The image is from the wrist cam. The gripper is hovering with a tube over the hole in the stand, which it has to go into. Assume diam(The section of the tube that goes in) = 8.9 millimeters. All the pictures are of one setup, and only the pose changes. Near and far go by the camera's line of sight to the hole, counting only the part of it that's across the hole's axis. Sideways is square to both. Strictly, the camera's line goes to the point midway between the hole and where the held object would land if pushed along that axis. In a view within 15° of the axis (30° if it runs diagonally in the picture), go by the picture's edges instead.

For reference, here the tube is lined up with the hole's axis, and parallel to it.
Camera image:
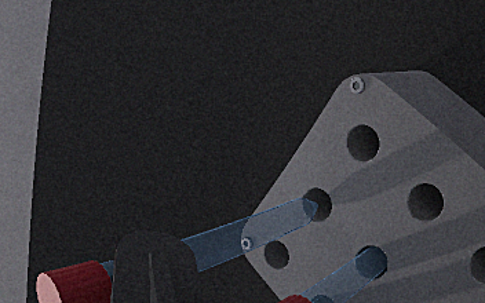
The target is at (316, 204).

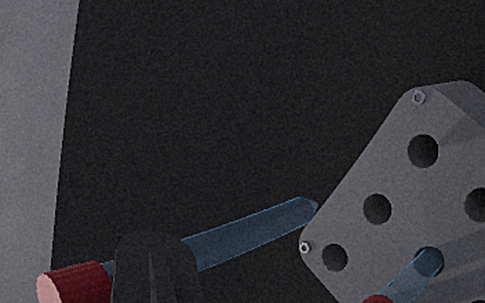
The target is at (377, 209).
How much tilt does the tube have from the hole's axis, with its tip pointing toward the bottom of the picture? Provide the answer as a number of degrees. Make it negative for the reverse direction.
-0.3
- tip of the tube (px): (314, 204)

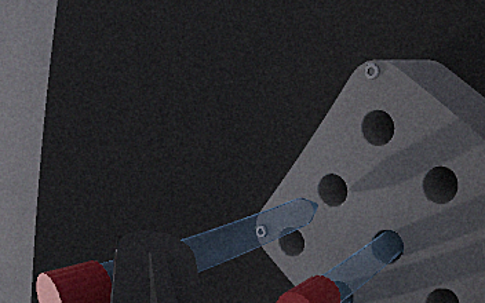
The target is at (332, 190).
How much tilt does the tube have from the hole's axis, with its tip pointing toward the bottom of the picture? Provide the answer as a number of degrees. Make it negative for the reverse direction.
0.0
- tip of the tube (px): (315, 205)

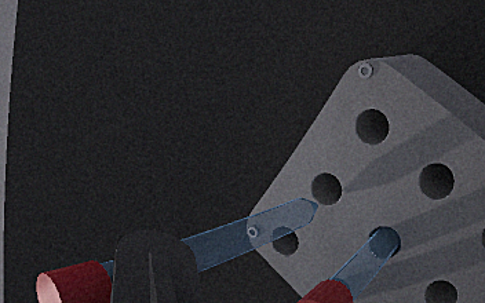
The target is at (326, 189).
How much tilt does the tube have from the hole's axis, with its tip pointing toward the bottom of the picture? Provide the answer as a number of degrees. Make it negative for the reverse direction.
5.4
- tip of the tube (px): (315, 205)

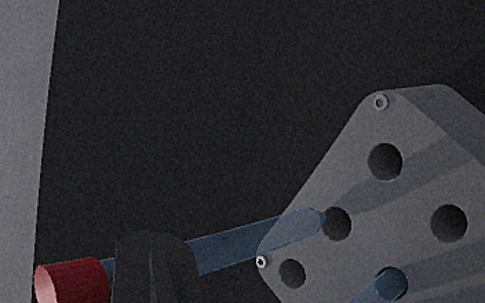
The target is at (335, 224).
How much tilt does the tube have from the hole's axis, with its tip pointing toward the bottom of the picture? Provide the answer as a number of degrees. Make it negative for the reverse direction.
3.0
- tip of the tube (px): (323, 216)
